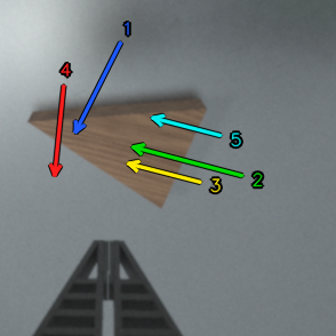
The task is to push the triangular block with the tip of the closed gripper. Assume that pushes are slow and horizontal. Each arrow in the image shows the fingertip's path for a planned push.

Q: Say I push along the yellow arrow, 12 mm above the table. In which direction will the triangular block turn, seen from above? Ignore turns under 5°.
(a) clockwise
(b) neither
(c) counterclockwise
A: a
